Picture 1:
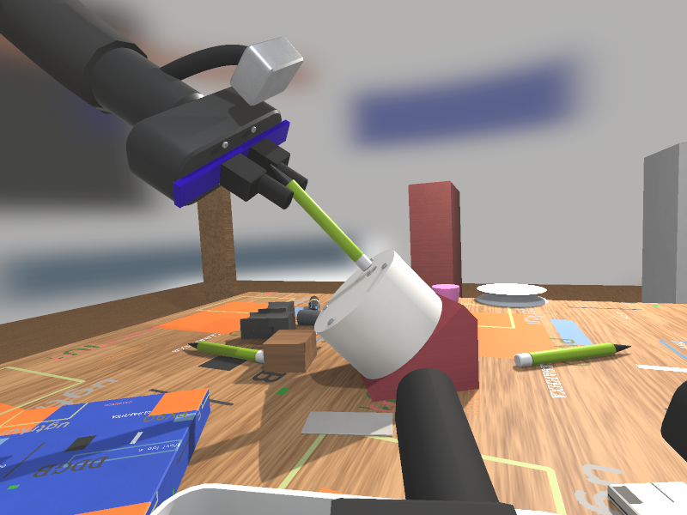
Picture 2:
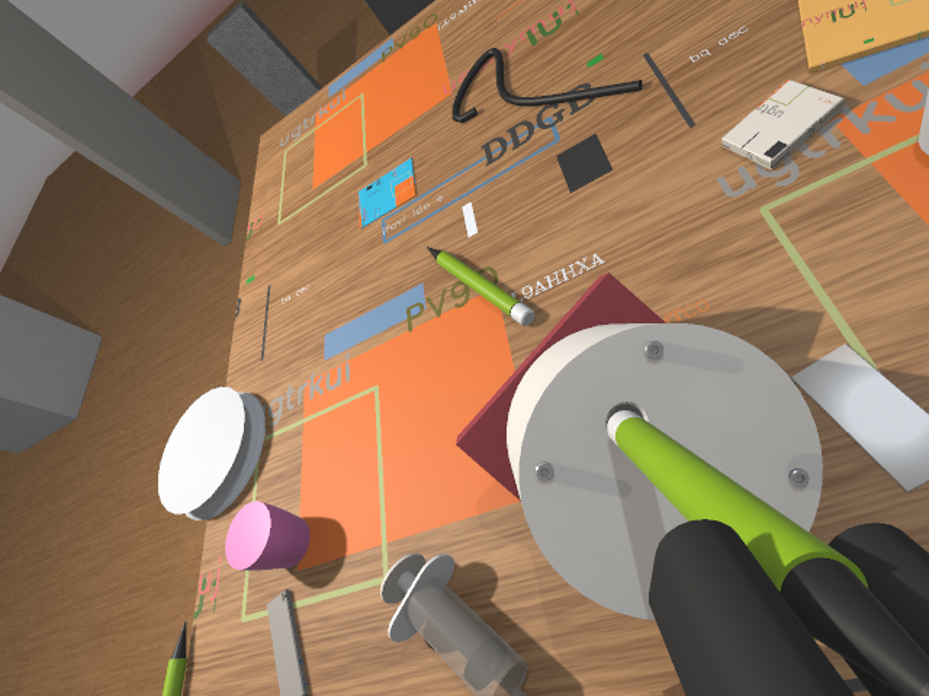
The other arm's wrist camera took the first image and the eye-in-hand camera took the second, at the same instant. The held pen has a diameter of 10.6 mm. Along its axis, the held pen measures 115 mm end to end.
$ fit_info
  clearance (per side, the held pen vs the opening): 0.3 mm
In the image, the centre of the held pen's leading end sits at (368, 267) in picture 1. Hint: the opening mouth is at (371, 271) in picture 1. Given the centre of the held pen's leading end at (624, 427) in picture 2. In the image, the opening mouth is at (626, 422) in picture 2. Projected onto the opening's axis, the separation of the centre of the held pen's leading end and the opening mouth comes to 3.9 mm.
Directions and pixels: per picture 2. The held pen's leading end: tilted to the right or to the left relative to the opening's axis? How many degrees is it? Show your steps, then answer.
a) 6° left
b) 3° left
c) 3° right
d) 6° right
Leading end at (624, 427)
50 mm back along its center line: (685, 479)
If it were straight, that would be at (698, 476)
The difference has a component of 13.1 px to the left
At about 5.02 px/mm, that's 13.1 / 5.02 = 2.6 mm
Its rear end leans asin(2.6 / 50) = 3° that way, so its leading end points to the right
Answer: c
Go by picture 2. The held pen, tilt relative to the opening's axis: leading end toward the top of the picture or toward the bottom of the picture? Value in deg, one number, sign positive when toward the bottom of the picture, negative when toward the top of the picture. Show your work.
Leading end at (624, 427)
50 mm back along its center line: (685, 479)
If it were straight, that would be at (698, 476)
The difference has a component of 3.4 px toward the bottom of the picture
At about 4.93 px/mm, that's 3.4 / 4.93 = 0.7 mm
Its rear end leans asin(0.7 / 50) = 1° that way, so its leading end points toward the top of the picture
Answer: -1
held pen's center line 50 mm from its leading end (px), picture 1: (326, 223)
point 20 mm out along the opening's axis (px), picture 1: (354, 254)
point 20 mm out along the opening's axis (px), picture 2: (649, 437)
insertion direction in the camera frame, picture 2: [0.02, -0.04, 1.00]
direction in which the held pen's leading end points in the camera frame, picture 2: [0.07, -0.06, 1.00]
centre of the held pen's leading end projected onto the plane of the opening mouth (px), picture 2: (620, 424)
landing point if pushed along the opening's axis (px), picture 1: (371, 270)
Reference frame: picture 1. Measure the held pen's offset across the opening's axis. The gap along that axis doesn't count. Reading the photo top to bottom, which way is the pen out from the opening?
Toward the top
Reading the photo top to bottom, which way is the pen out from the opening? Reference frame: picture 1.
Toward the top
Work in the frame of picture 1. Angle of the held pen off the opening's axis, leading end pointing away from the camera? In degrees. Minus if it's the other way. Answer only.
-3
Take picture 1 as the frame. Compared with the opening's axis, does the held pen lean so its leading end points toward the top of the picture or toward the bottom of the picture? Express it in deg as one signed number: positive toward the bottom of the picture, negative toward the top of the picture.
2
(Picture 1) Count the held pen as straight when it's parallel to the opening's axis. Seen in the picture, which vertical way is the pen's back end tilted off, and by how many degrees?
Up, 2°
